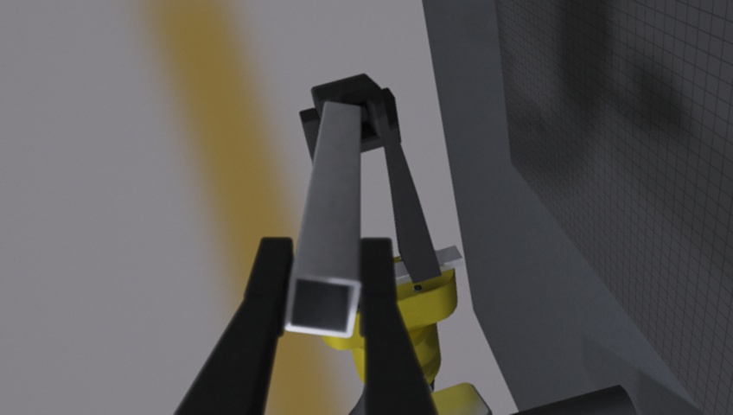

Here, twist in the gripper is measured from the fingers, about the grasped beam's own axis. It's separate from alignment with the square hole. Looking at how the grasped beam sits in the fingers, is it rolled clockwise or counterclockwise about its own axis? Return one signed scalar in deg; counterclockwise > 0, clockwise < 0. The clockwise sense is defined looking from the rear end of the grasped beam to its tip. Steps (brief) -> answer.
Across its tip, its midline runs from [322, 118] to [358, 124]
Square in the fingers, that would run from [322, 121] to [358, 121]
So it's rolled about 9° clockwise
So: -9
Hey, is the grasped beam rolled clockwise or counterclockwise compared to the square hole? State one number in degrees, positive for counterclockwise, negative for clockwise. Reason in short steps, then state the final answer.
Across its tip, its midline runs from [322, 118] to [358, 124]
Matched to the square hole, that would run from [322, 125] to [358, 117]
So it's rolled about 21° clockwise
So: -21
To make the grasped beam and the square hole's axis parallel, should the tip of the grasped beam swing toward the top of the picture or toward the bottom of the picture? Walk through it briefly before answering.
Tip at [340, 121]
50 mm back along its center line: [336, 166]
If it were straight, that would be at [366, 160]
The difference has a component of 5.2 px toward the bottom of the picture
At about 2.8 px/mm, that's 5.2 / 2.8 = 1.9 mm
Its rear end leans asin(1.9 / 50) = 2° that way, so its tip points toward the top of the picture
So: Down
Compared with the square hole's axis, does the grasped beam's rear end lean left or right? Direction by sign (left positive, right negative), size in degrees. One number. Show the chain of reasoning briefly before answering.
Tip at [340, 121]
50 mm back along its center line: [336, 166]
If it were straight, that would be at [366, 160]
The difference has a component of 30.0 px left
At about 2.92 px/mm, that's 30.0 / 2.92 = 10.3 mm
Its rear end leans asin(10.3 / 50) = 12° that way, so its tip points right
So: +12
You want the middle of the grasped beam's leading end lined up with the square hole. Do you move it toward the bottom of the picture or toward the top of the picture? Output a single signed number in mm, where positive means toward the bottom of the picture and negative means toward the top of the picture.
+3.6
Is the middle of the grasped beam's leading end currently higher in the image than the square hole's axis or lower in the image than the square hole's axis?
Higher
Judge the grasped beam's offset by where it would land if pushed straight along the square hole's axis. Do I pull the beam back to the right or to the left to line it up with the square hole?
right
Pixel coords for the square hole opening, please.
[356, 123]
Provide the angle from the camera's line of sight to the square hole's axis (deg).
19
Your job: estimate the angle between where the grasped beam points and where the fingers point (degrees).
0
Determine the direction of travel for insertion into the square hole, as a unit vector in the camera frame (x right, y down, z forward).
[-0.21, -0.40, 0.89]
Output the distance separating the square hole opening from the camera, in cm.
26.2 cm
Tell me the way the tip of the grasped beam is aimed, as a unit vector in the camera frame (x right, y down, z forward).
[-0.01, -0.44, 0.90]
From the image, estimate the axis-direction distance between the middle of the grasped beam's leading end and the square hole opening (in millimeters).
8.2
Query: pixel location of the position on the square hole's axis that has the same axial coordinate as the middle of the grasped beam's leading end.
[360, 128]
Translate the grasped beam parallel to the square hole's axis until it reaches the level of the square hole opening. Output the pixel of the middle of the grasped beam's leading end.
[337, 116]
